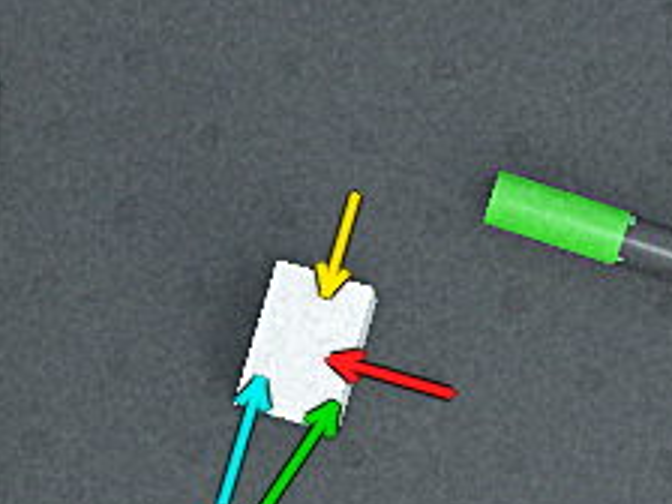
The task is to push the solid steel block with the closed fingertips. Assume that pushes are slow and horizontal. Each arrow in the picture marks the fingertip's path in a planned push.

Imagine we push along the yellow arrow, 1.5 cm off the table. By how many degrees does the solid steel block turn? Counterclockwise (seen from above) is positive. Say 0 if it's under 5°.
0
